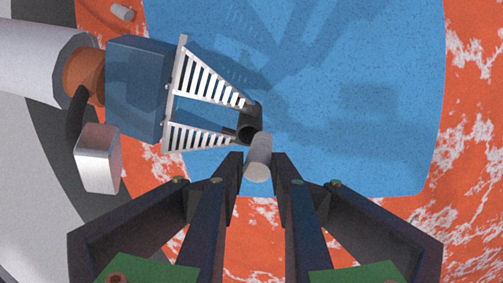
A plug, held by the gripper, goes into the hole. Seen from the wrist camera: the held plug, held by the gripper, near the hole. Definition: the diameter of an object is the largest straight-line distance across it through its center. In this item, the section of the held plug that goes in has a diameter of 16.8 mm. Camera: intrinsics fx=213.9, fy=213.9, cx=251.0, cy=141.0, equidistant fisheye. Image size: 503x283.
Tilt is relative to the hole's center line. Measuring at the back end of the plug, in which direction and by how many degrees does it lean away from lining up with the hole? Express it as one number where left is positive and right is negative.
+7°
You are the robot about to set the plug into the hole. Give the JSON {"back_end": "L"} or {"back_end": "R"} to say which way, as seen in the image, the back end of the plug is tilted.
{"back_end": "L"}
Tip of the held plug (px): (263, 139)
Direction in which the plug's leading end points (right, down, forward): [0.17, -0.58, 0.80]
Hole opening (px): (249, 135)
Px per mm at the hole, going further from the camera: 1.1
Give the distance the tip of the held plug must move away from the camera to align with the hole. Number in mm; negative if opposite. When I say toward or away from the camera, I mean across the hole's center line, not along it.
-0.4
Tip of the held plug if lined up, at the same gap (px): (248, 138)
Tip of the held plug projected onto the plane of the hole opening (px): (263, 136)
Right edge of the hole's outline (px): (260, 136)
